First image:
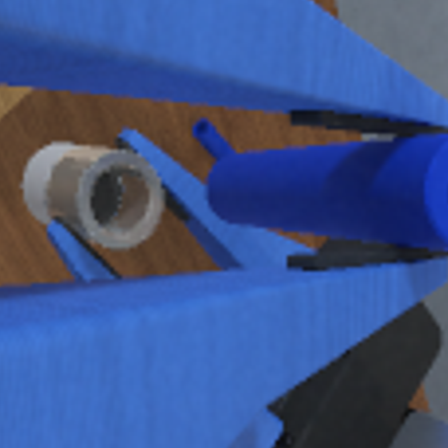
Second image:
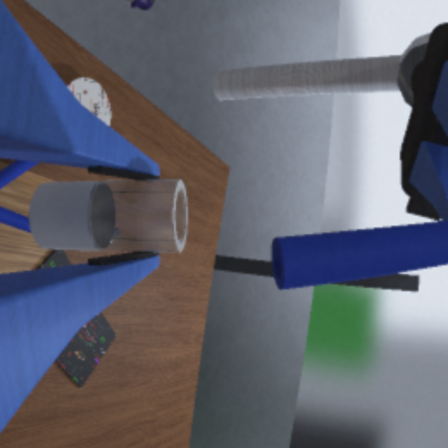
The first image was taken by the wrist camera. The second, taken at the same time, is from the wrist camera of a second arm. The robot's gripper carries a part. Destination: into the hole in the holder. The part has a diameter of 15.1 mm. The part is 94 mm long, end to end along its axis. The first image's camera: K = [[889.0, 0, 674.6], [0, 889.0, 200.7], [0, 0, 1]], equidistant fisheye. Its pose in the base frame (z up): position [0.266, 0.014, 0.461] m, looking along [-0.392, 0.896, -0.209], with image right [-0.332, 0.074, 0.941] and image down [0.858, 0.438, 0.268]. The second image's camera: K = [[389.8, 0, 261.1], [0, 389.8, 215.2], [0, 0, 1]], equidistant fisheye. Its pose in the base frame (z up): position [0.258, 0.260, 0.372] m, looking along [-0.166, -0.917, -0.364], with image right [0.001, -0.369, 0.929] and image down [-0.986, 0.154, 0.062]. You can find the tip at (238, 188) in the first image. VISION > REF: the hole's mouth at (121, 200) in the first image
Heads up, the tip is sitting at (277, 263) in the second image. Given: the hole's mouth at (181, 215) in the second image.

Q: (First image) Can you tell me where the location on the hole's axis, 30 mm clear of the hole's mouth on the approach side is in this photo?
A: (175, 212)

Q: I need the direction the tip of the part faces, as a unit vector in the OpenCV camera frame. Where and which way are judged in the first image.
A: [-0.73, -0.02, 0.69]

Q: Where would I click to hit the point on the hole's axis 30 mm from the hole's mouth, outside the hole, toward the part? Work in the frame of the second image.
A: (278, 215)

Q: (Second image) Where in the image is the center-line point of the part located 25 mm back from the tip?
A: (357, 254)

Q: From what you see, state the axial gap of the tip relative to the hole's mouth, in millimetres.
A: 29.3 mm

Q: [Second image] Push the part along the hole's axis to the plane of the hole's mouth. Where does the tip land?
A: (175, 263)

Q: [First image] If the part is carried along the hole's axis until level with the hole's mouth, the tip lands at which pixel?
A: (179, 179)

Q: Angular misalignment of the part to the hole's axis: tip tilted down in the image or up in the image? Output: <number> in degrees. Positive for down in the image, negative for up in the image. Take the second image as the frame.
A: 5

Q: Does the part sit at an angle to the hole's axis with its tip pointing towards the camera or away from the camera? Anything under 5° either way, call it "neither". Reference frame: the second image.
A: towards

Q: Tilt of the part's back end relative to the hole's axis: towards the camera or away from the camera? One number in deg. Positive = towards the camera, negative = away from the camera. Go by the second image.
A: -11

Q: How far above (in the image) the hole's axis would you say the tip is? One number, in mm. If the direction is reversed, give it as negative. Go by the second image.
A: -14.1

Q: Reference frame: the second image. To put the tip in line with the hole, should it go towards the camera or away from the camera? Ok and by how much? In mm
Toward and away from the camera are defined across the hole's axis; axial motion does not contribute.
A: away, 7.8 mm

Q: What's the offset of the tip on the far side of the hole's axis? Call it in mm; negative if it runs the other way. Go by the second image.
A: -7.8

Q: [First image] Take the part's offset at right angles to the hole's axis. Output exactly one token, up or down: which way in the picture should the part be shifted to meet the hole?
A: down
